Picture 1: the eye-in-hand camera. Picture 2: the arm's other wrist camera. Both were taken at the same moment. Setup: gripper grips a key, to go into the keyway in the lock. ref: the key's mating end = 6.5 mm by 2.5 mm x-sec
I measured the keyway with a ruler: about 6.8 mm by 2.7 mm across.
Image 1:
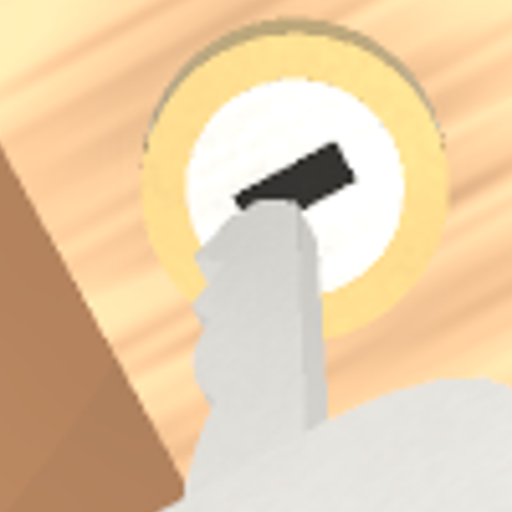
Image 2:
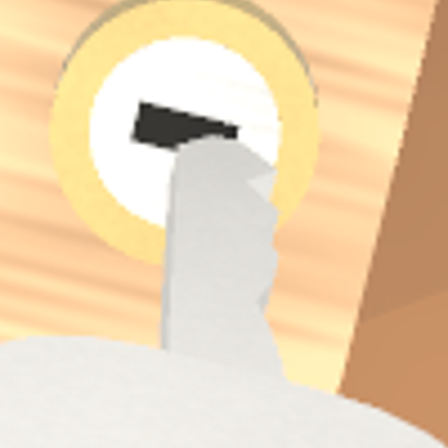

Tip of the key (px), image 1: (255, 228)
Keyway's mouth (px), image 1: (294, 188)
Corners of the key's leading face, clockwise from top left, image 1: (229, 217), (259, 200), (280, 239), (250, 255)
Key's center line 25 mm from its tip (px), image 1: (254, 435)
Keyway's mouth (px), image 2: (184, 132)
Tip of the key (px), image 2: (223, 157)
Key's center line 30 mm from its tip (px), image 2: (223, 385)
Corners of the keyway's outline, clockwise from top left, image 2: (139, 100), (239, 125), (229, 165), (129, 140)
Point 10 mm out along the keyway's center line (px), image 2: (181, 194)
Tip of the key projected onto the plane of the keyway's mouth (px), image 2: (223, 142)
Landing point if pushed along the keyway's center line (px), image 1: (255, 210)
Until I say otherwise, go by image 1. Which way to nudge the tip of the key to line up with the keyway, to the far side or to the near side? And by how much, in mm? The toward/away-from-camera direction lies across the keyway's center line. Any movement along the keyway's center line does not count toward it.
Near side, 1.2 mm
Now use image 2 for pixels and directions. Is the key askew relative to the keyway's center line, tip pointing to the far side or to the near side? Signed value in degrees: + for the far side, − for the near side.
0
